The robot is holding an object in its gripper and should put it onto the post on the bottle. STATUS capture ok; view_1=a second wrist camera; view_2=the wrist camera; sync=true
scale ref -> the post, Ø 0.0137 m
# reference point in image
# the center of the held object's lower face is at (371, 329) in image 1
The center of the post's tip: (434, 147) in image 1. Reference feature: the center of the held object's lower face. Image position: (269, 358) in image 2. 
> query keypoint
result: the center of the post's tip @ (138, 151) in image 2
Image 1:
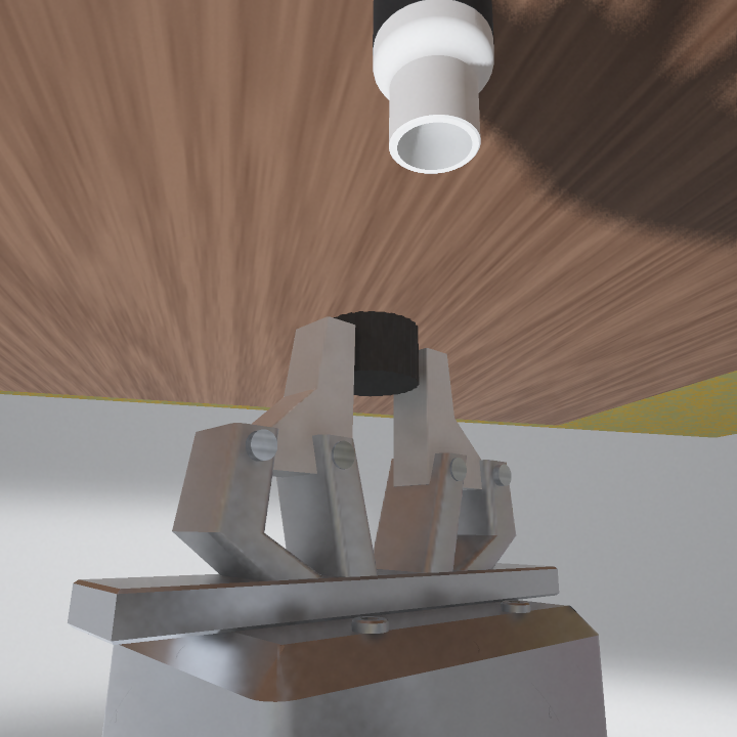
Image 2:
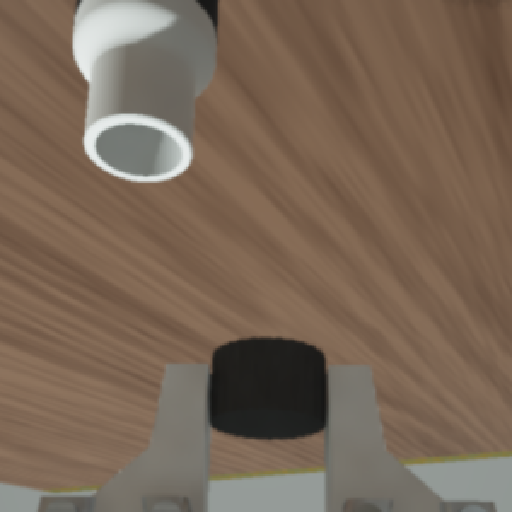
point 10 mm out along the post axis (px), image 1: (435, 206)
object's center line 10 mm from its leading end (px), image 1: (370, 376)
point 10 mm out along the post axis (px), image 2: (134, 221)
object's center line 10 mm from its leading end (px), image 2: (267, 416)
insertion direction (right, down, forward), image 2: [0.01, -0.96, 0.27]
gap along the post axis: 16.4 mm
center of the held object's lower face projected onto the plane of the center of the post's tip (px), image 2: (270, 269)
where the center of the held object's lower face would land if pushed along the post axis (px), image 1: (372, 255)
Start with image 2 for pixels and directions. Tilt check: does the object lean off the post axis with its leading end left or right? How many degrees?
right, 1 degree
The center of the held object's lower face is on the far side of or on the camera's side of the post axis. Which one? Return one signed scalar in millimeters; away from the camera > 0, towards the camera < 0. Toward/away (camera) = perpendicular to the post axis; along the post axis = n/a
31.1
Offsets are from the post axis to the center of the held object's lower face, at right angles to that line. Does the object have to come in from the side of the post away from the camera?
Yes
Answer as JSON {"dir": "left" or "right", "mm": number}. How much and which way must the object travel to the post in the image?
{"dir": "left", "mm": 19.9}
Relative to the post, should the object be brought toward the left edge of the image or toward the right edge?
It should be brought toward the left edge.
